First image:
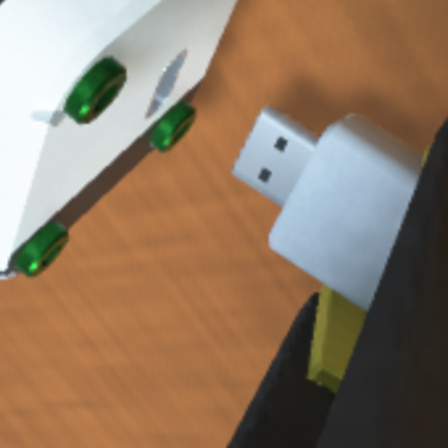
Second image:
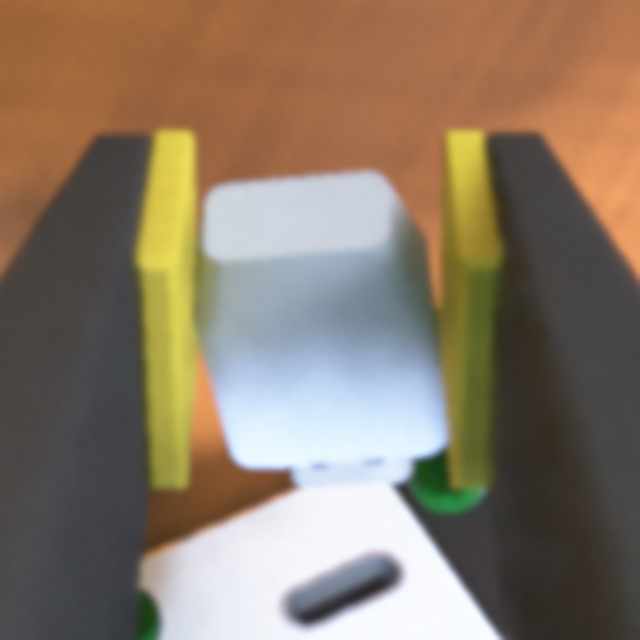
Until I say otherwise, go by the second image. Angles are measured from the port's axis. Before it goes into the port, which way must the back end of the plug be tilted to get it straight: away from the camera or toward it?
The back end must be tilted 4° away from the camera.
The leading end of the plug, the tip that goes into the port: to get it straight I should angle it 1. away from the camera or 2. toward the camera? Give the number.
2
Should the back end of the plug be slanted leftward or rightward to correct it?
It should be slanted rightward.
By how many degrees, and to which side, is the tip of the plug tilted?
7° to the right
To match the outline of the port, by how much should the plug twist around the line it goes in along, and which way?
Anticlockwise, 29°.
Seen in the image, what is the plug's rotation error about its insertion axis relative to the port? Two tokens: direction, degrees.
clockwise 29
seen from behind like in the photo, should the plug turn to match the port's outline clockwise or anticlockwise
anticlockwise
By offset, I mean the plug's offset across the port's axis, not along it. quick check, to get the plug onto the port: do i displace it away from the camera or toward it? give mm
toward the camera, 3.8 mm
